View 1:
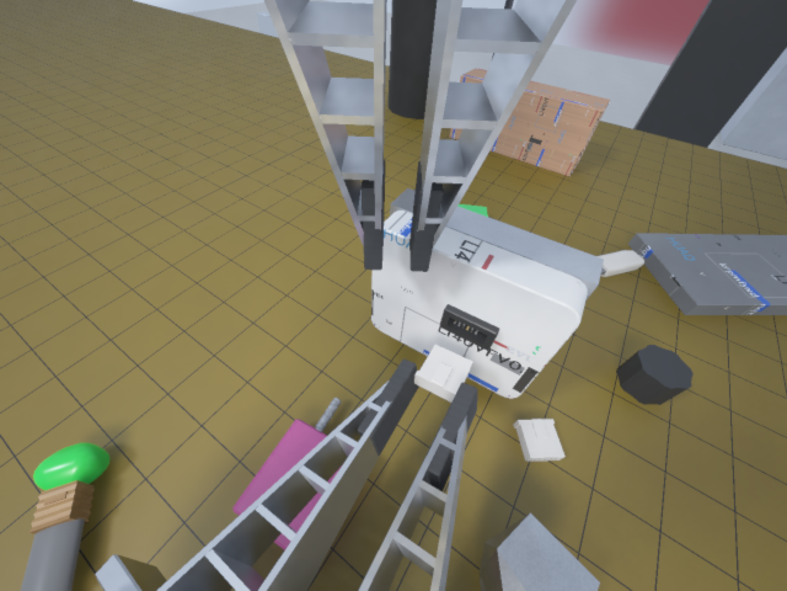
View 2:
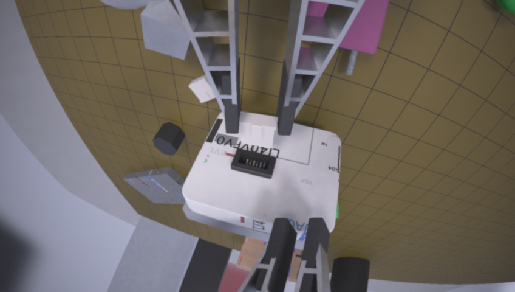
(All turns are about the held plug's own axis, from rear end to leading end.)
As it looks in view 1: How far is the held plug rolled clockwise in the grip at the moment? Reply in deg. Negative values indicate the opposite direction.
10
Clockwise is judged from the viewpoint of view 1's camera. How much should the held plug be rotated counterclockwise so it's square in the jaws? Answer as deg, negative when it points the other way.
10
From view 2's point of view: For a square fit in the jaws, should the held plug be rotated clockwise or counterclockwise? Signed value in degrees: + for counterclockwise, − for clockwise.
10
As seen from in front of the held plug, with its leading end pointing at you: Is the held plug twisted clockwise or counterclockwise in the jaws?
Counterclockwise
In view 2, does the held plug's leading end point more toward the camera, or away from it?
Away
